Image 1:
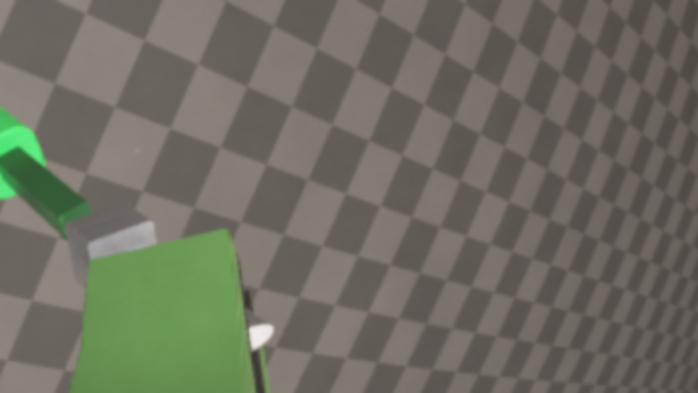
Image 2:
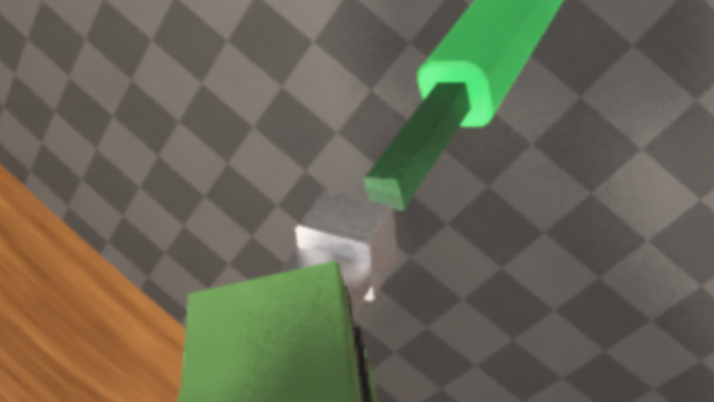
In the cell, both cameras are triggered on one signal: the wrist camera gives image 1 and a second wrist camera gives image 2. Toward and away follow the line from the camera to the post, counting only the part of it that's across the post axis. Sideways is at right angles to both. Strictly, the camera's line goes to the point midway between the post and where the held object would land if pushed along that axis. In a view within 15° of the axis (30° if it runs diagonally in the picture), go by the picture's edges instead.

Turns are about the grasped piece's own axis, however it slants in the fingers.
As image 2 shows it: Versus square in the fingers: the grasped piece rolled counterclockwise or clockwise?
clockwise
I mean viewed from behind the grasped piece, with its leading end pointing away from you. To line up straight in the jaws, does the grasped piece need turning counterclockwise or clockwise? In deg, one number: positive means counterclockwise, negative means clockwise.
11
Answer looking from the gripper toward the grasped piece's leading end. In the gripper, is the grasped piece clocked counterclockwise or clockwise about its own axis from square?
clockwise
